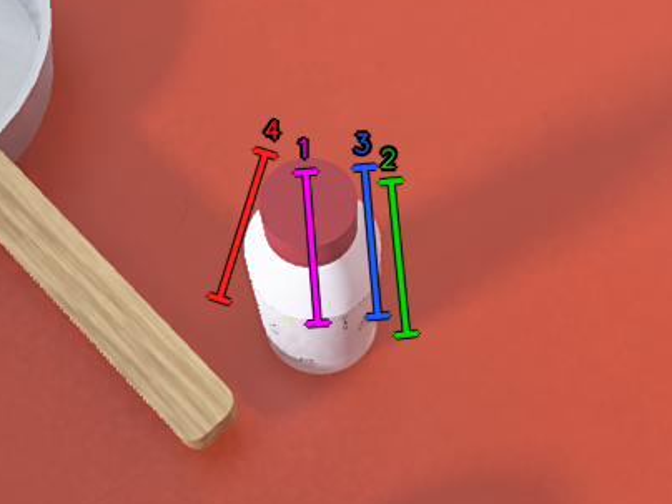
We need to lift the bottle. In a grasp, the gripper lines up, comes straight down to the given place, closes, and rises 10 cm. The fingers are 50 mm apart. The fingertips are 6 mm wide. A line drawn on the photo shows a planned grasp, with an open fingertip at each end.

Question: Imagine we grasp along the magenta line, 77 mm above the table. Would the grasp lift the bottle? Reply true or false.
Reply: true
